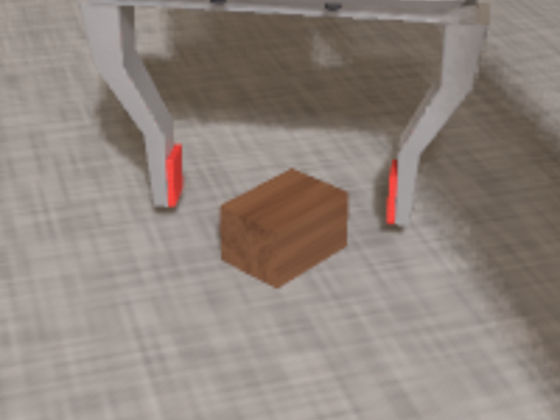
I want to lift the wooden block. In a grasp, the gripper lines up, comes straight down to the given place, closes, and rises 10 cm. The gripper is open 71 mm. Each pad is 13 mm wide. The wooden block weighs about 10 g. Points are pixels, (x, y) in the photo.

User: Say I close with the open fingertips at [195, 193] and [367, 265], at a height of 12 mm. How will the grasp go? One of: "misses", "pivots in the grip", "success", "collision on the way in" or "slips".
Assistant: success
